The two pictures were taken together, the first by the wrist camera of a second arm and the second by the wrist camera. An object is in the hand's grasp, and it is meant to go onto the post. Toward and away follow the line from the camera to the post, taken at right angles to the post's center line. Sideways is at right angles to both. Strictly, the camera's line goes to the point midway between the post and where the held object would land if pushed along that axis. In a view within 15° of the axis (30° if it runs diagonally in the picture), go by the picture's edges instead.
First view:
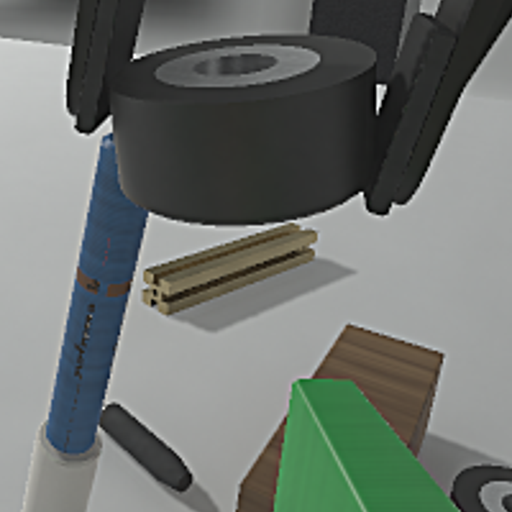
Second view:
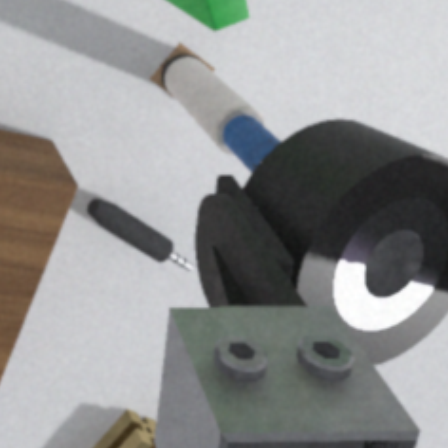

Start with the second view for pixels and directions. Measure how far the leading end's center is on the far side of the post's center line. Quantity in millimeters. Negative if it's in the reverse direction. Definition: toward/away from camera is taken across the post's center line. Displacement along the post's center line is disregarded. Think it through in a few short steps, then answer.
The second view: leading end at (311,215), post at (388,278)
The first view: leading end at (241,174), post at (133,140)
Let g be the gap along the axis, d the offset away from the second view's camera, and s the offset to the right in the second view
s ≈ -1.6 mm
In the second view it looks -12.6 mm out along the axis: 0.68 g + 0.73 d + 0.01 s = -12.6
In the first view it looks -1.5 mm out along the axis: 0.92 g + 0.31 d - 0.23 s = -1.5
Solving: g = 5.5 mm, d = -22.4 mm
=> -22.4
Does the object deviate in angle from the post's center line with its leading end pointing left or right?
Left
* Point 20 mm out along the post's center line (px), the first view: (160,15)
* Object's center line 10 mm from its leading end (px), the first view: (237,100)
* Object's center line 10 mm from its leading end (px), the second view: (365,248)
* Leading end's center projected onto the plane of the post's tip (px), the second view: (295,198)
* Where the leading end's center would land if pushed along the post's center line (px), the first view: (230,211)
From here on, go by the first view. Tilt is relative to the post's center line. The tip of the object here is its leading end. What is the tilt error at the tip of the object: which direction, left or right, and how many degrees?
Right, 18°
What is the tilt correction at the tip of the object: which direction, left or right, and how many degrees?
Left, 18°
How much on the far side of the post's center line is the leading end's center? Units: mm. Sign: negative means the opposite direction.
-16.0
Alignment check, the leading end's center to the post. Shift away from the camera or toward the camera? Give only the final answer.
Away
